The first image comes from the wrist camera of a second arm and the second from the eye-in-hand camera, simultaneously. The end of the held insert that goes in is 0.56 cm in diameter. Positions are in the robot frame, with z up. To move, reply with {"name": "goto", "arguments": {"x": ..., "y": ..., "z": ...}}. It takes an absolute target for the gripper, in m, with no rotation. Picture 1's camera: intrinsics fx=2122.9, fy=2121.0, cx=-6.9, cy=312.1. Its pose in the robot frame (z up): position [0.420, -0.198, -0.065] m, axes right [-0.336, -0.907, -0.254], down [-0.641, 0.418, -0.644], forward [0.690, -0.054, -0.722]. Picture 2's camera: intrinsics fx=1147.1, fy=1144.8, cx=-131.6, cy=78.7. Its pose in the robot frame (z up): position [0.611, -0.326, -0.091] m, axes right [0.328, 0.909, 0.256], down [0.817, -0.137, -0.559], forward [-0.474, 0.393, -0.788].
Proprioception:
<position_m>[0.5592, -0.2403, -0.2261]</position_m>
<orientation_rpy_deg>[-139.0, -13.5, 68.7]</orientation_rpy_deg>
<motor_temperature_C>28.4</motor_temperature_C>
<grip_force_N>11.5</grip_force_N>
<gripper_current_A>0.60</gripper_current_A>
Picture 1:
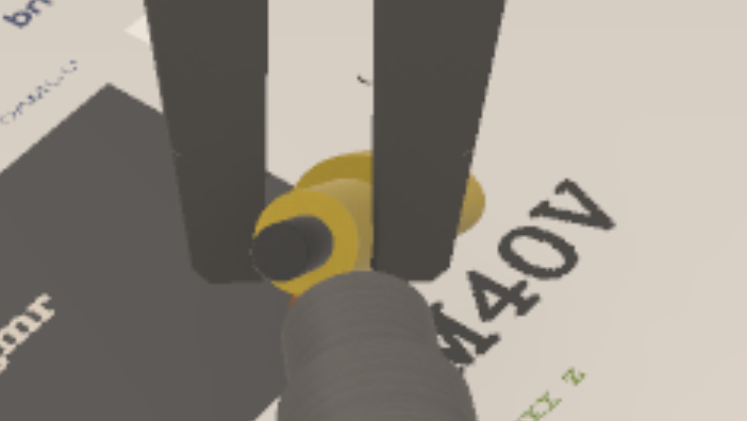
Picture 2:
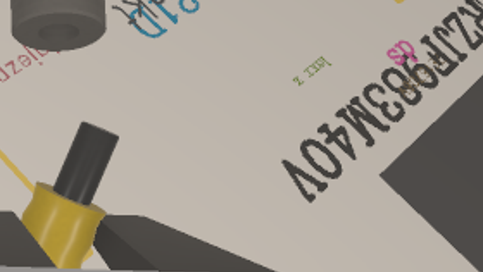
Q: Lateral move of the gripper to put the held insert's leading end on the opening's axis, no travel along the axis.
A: {"name": "goto", "arguments": {"x": 0.5574, "y": -0.2457, "z": -0.2261}}
